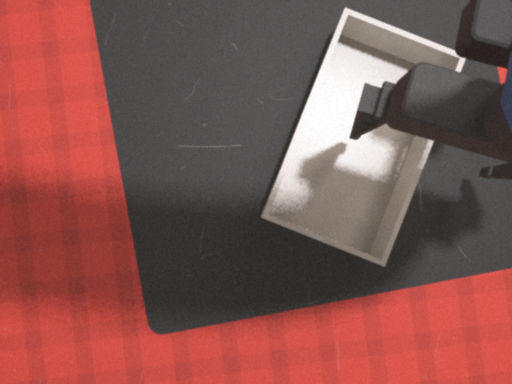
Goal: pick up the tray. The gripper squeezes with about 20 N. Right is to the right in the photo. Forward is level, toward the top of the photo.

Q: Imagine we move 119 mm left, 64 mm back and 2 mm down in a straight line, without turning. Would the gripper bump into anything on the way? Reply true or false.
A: true
